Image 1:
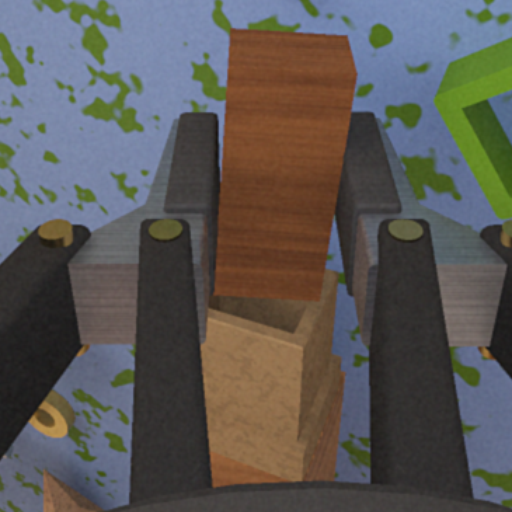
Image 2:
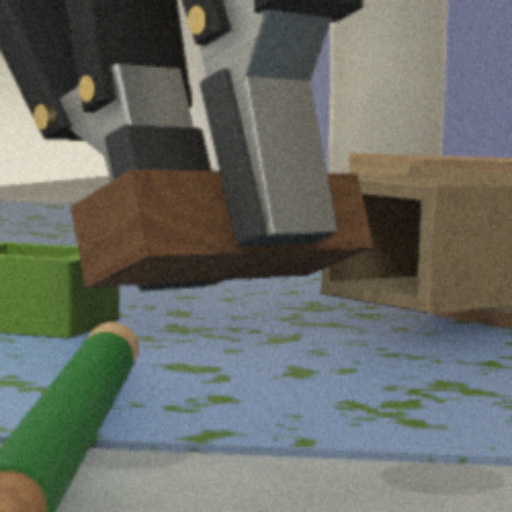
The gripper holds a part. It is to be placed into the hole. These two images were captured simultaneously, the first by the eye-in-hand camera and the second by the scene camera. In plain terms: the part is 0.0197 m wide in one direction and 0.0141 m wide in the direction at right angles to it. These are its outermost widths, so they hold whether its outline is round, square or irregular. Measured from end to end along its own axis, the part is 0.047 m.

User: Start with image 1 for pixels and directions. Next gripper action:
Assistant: Tilt the part's back end 4° to the left, pivoting on its tip. Twist it 22° clockwise, as seen from its back end. Move the part 2 mm to the left and 4 mm away from the viewer. Then guide it straight in.
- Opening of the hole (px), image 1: (253, 287)
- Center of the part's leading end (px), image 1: (266, 272)
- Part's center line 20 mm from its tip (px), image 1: (275, 188)
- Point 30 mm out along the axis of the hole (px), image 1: (255, 163)
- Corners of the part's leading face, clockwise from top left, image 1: (216, 245), (314, 251), (319, 301), (213, 295)
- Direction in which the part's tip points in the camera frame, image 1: [-0.05, 0.84, 0.53]
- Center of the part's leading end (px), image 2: (332, 225)
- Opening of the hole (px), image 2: (374, 242)
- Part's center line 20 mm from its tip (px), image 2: (244, 227)
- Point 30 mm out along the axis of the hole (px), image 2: (252, 247)
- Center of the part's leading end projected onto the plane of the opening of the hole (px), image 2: (361, 224)
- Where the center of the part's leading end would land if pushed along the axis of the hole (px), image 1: (265, 301)

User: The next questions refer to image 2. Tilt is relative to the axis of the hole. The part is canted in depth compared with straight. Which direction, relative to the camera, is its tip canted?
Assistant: Toward the camera
